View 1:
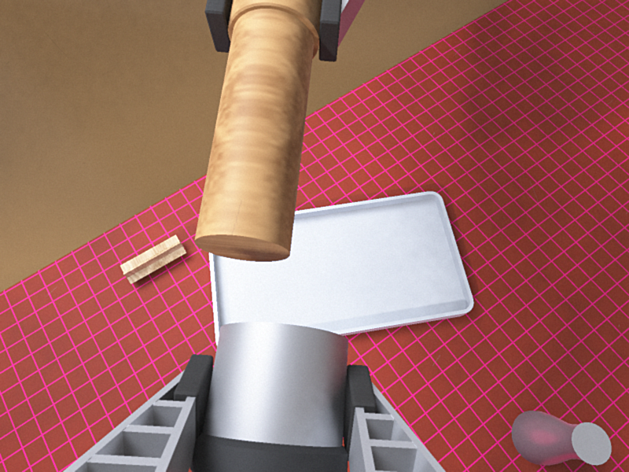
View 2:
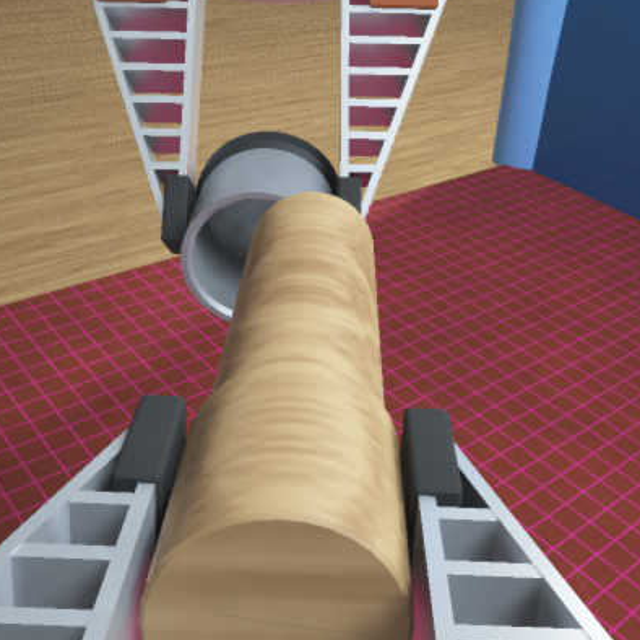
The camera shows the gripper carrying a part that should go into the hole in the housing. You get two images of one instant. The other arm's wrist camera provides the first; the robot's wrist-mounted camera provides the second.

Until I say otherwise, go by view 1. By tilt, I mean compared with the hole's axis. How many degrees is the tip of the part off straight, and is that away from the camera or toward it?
5.0°, away from the camera
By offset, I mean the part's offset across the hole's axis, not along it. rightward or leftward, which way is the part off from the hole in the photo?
leftward
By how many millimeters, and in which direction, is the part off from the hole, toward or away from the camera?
12.4 mm toward the camera
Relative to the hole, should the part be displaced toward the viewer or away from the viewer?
Away from the viewer
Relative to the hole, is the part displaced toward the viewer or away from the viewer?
Toward the viewer
